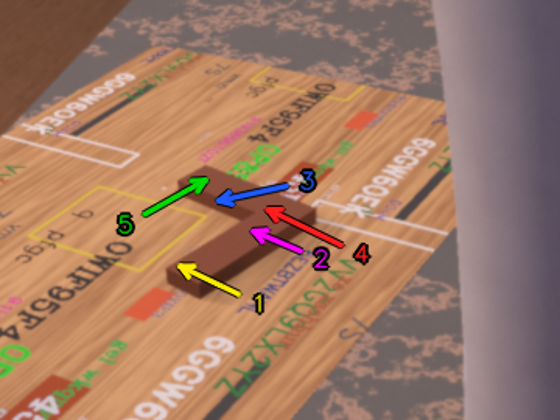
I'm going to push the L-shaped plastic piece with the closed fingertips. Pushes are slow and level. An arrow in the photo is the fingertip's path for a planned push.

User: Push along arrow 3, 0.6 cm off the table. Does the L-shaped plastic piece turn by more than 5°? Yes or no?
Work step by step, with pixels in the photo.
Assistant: The push goes from (286, 186) to (218, 200).
In the photo, it goes mostly left.
The center of mass is at (238, 224).
The push's line passes above the center of mass.
Pushing left, above the center of mass, turns it counterclockwise.
Answer: Yes
